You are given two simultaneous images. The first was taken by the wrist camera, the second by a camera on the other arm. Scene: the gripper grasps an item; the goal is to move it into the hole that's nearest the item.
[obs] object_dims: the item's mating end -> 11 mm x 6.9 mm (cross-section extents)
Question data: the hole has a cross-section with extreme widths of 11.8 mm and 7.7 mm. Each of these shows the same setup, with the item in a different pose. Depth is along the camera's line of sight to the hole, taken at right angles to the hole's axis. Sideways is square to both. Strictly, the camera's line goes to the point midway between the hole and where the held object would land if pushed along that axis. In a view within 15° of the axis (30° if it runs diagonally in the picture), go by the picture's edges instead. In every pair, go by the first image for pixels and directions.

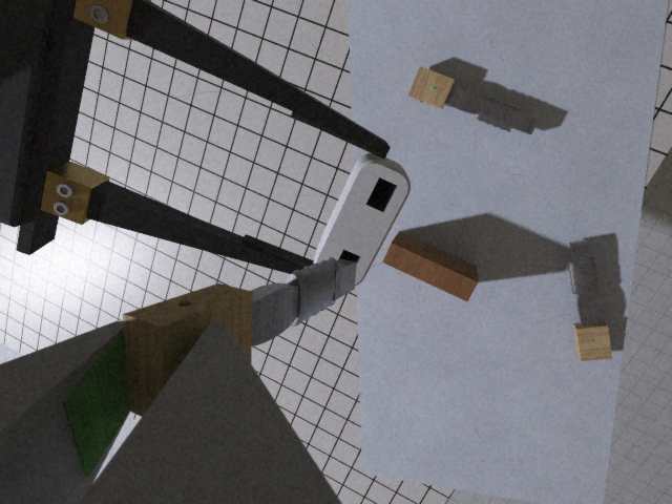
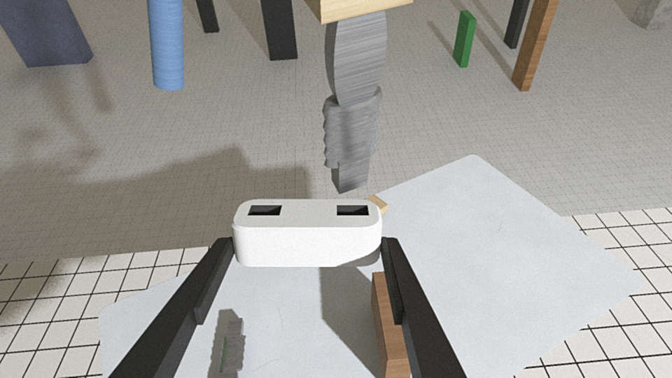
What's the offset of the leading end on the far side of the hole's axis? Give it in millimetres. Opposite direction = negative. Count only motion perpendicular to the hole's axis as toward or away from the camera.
-1.2

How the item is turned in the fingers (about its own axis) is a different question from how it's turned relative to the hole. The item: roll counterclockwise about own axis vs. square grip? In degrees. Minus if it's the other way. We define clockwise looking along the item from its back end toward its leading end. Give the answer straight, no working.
-3

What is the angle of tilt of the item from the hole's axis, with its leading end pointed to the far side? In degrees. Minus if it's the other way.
12
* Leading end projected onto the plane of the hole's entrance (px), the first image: [348, 262]

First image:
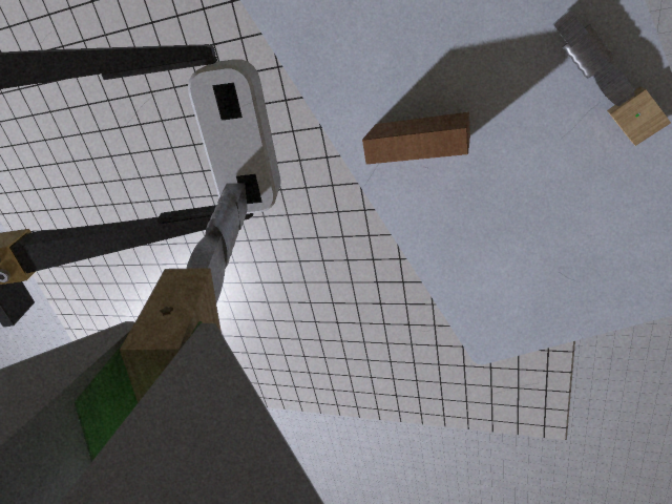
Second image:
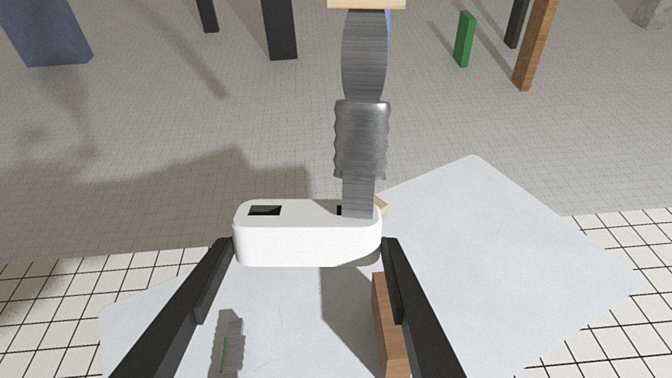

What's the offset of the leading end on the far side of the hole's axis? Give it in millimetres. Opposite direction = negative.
4.2

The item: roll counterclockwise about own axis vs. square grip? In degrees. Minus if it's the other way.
0
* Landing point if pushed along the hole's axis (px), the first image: [238, 194]

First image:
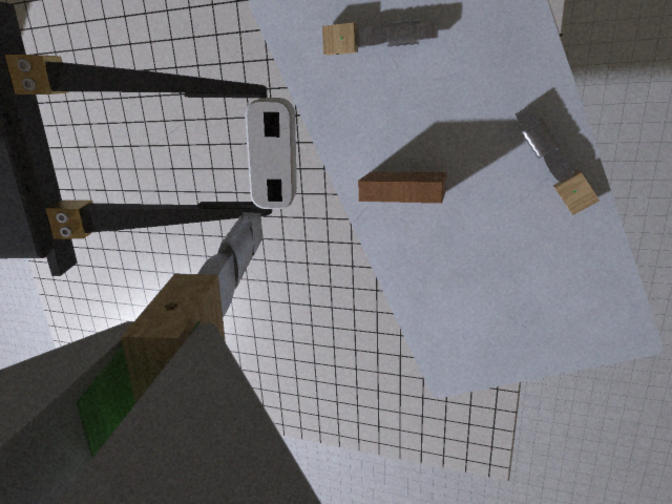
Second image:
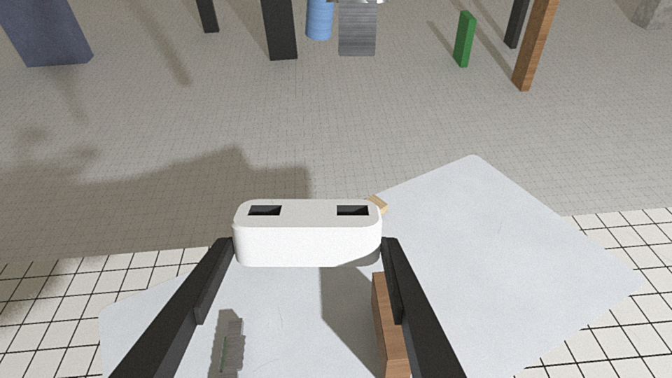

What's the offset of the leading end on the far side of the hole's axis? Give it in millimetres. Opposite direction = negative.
0.0

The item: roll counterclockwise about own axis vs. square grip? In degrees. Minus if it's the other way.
0

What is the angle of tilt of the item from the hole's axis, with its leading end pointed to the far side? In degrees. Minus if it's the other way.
0
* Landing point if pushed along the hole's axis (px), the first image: [274, 190]

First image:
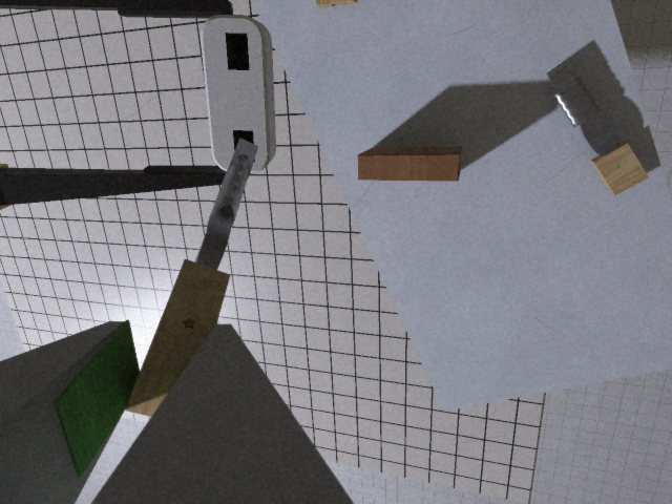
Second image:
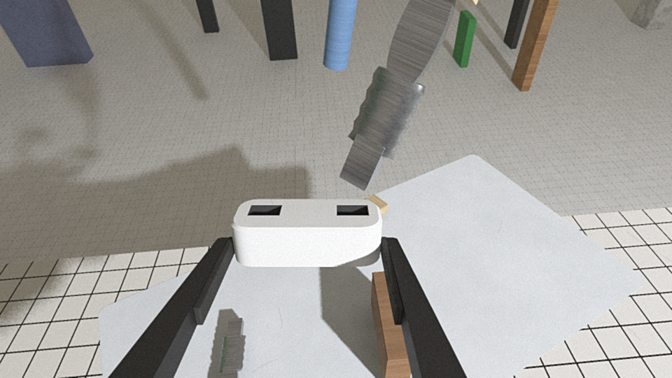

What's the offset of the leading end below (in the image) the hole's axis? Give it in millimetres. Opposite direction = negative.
0.9

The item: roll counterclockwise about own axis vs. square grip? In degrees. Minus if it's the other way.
-27

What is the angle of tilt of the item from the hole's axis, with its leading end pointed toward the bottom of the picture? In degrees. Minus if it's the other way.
-20
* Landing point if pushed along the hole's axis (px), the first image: [250, 148]
